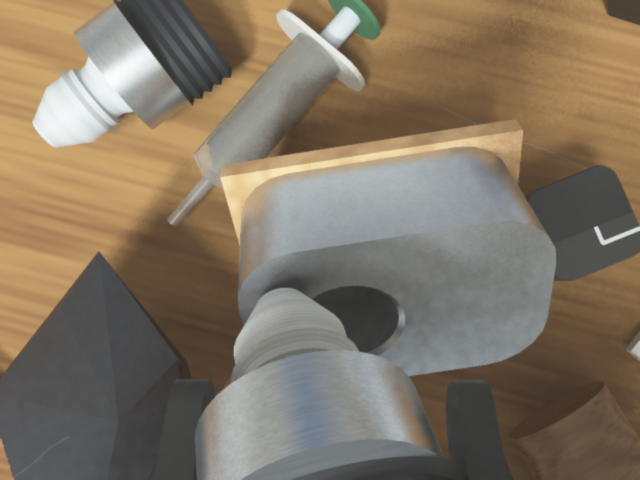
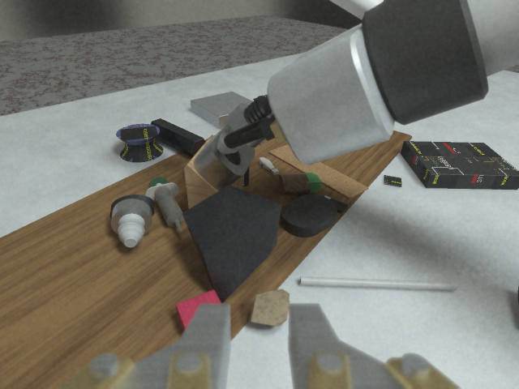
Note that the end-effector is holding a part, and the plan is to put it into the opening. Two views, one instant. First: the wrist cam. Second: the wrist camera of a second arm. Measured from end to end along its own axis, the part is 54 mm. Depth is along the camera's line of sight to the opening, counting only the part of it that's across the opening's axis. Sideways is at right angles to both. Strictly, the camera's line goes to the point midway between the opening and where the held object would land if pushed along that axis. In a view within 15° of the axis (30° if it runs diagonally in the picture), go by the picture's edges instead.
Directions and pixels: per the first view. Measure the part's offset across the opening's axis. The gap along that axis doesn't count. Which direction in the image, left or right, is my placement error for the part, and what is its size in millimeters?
Left, 12 mm

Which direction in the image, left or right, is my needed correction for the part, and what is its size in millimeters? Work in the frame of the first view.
Right, 12 mm

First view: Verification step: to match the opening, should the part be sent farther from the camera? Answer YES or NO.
YES

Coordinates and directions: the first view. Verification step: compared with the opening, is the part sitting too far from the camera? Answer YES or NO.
NO

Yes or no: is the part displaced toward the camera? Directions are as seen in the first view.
Yes

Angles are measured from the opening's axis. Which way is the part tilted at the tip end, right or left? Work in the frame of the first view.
Left

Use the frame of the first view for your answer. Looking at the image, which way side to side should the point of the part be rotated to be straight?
Right

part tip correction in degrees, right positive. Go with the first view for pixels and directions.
8
